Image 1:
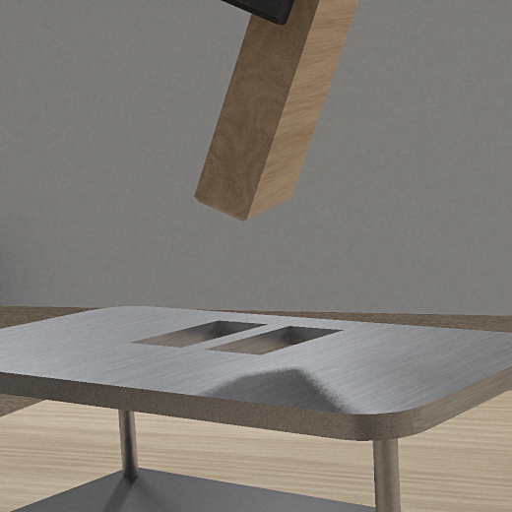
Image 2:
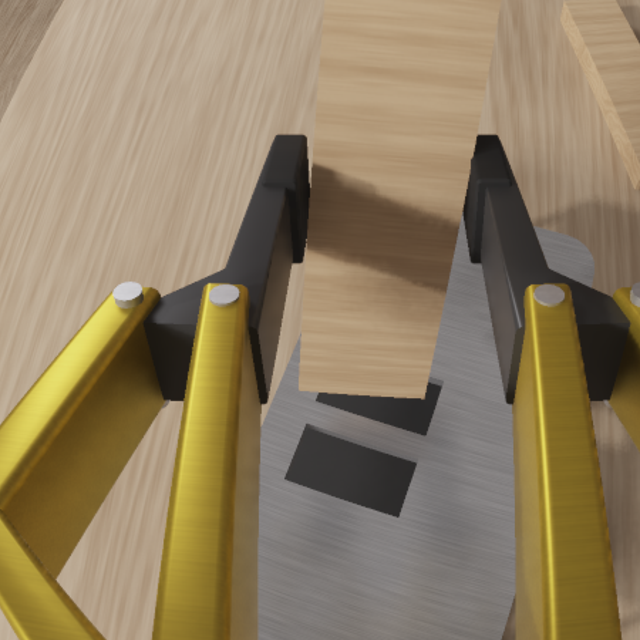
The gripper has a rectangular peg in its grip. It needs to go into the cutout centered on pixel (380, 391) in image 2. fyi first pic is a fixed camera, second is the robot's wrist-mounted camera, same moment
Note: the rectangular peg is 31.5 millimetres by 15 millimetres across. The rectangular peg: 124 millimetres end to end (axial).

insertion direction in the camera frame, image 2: [0.00, 0.58, 0.81]
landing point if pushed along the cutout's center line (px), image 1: (251, 336)
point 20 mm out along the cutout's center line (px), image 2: (379, 368)
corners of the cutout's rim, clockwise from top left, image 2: (336, 347), (444, 380), (426, 436), (315, 401)
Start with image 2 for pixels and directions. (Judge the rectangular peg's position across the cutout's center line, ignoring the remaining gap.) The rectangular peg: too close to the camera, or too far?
Too close
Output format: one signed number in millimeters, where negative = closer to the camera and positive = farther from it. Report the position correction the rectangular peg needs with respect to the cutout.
9
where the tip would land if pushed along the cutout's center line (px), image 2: (364, 418)
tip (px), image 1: (243, 200)
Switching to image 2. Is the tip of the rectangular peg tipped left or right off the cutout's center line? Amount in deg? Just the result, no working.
left, 7.8°
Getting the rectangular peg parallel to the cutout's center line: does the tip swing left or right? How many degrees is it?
right, 7.8°
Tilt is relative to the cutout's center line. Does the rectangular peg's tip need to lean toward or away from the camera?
It needs to lean away from the camera.
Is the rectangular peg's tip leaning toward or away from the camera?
It's leaning toward the camera.
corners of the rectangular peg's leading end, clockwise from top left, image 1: (198, 201), (244, 182), (284, 200), (242, 221)
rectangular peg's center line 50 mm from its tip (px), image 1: (302, 23)
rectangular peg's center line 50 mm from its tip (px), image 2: (382, 215)
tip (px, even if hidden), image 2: (361, 377)
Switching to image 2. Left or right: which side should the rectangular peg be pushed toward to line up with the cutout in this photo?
right
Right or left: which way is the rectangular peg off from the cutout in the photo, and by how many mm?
Left, 5 mm
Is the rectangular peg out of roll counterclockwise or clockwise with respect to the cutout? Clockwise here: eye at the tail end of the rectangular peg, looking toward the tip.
counterclockwise
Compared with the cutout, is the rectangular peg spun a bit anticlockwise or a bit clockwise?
anticlockwise
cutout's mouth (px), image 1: (276, 339)
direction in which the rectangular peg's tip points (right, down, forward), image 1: [-0.36, 0.88, 0.30]
